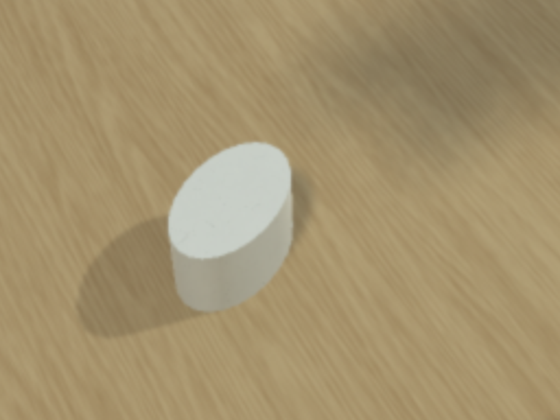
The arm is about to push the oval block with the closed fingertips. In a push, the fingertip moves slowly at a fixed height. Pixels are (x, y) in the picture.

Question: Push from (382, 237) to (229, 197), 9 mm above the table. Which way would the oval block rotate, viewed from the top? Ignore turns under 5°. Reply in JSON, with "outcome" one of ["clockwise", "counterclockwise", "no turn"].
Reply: {"outcome": "counterclockwise"}
